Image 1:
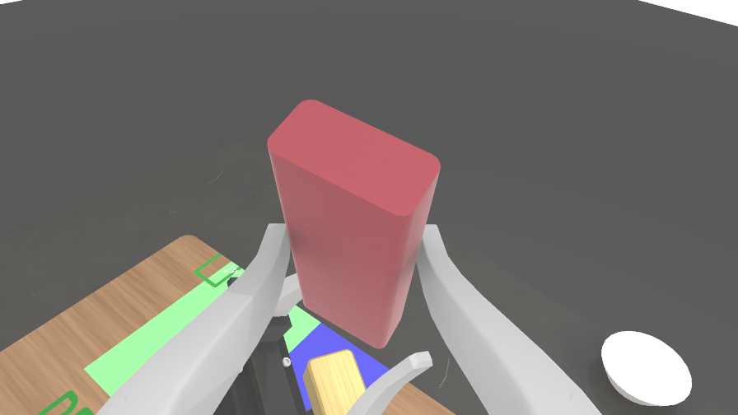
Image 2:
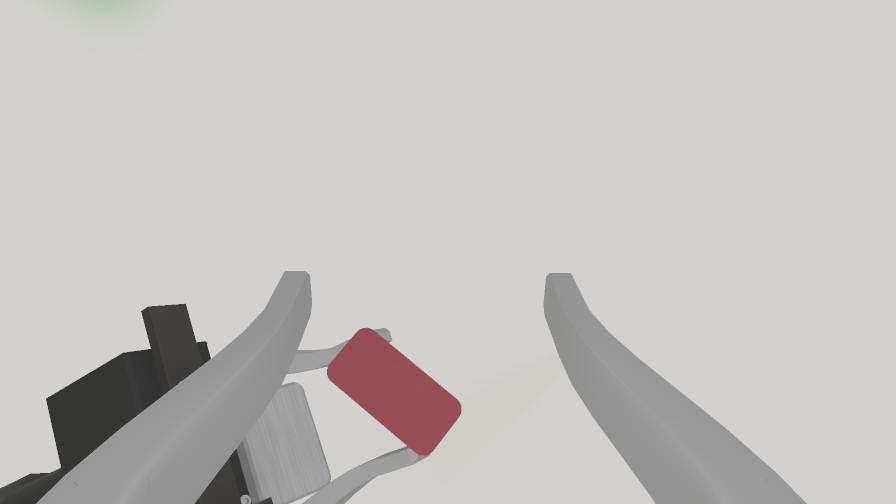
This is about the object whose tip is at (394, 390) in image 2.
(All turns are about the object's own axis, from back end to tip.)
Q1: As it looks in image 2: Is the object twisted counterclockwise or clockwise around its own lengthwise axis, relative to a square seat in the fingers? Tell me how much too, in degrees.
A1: Counterclockwise, 31 degrees
